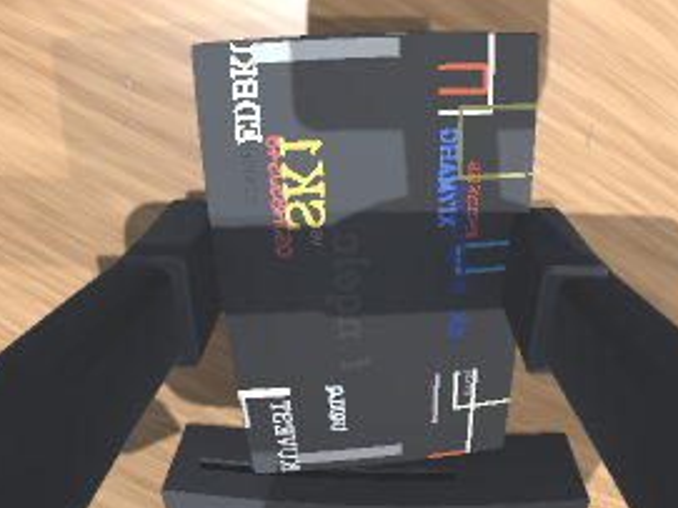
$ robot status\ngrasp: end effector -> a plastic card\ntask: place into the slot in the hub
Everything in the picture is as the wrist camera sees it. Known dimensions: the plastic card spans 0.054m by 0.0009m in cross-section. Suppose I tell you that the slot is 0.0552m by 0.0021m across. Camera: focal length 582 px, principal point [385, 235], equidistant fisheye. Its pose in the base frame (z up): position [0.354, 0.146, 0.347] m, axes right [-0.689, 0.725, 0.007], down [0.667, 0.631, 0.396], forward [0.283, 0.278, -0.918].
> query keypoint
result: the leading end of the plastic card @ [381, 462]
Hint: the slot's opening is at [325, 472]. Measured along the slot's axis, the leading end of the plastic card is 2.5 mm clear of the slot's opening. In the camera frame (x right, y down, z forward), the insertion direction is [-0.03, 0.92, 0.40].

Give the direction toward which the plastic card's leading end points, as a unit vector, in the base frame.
[0.71, 0.70, 0.00]
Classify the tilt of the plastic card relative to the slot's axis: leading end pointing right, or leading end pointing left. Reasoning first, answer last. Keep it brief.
Leading end at [381, 462]
50 mm back along its center line: [375, 251]
If it were straight, that would be at [390, 251]
The difference has a component of 14.9 px left
At about 5.93 px/mm, that's 14.9 / 5.93 = 2.5 mm
Its back end leans asin(2.5 / 50) = 3° that way, so its leading end points right
Final answer: right
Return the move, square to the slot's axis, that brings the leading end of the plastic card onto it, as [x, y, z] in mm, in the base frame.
[7.9, -8.9, 1.2]
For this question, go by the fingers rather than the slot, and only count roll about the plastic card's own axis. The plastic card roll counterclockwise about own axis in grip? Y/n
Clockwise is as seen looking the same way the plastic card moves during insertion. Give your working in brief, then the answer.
Across its leading end, its midline runs from [261, 472] to [496, 447]
Square in the fingers, that would run from [262, 462] to [499, 456]
So it's rolled about 7° counterclockwise
Final answer: yes
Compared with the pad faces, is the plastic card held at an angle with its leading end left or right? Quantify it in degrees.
right, 3 degrees
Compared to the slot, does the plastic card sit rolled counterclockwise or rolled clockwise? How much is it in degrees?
counterclockwise, 8 degrees
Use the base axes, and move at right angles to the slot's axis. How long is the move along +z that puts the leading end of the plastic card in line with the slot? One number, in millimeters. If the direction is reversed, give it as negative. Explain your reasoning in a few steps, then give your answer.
Move right ≈ -11.9 mm, along [-0.66, 0.75, -0.03]
Move to the far side ≈ -0.8 mm, along [0.02, -0.03, -1.00]
z: -11.9 × -0.03 + -0.8 × -1.0 = 1.2 mm
Final answer: +1.2
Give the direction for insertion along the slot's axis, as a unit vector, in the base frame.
[0.75, 0.66, 0.00]
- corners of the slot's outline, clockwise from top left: [203, 460], [451, 471], [452, 478], [201, 466]
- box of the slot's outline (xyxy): [201, 460, 452, 478]
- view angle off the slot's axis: 43 degrees
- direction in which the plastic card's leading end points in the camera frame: [0.02, 0.92, 0.40]
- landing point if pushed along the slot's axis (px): [380, 470]
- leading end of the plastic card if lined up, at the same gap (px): [325, 464]
